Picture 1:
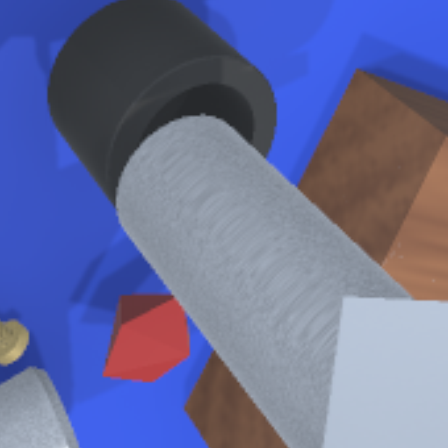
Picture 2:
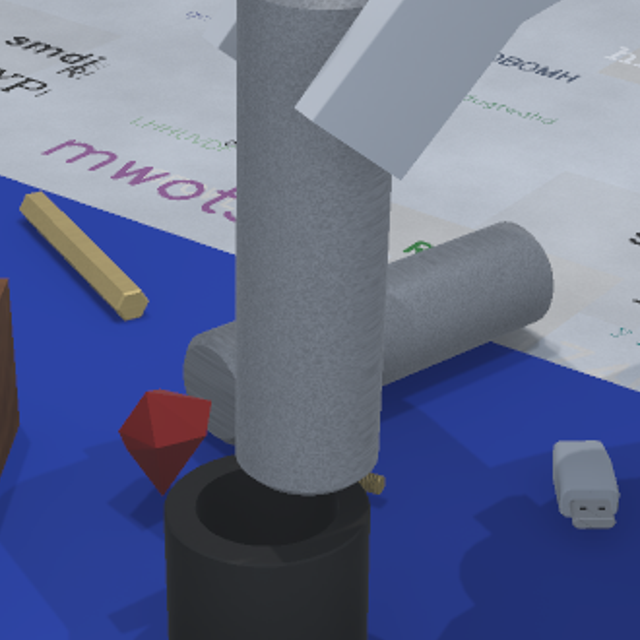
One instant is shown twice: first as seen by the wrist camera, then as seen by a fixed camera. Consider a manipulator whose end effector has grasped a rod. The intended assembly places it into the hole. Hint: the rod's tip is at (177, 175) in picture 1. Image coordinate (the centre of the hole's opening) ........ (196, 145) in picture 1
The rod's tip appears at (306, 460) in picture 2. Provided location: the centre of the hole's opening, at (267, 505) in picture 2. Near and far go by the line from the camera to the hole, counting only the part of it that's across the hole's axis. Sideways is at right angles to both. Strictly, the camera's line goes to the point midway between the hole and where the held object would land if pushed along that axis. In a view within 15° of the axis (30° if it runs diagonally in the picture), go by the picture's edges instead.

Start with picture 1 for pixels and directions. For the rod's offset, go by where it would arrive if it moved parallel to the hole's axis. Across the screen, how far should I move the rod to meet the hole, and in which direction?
6 mm to the right
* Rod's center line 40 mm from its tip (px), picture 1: (296, 307)
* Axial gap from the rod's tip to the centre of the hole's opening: 7 mm
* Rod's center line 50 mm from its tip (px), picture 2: (313, 198)

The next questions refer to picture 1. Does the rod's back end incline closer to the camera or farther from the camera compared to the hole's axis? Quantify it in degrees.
Closer, 2°

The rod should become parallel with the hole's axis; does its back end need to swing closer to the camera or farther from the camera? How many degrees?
Farther, 2°
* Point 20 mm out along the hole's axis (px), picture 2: (266, 404)
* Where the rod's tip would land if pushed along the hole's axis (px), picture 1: (160, 155)
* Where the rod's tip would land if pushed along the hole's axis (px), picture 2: (306, 495)
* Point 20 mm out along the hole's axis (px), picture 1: (249, 202)

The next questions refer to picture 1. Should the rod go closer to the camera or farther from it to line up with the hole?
Farther

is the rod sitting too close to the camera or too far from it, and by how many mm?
too close to the camera, 4 mm

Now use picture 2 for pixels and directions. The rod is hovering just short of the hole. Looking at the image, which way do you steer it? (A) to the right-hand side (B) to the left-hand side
B
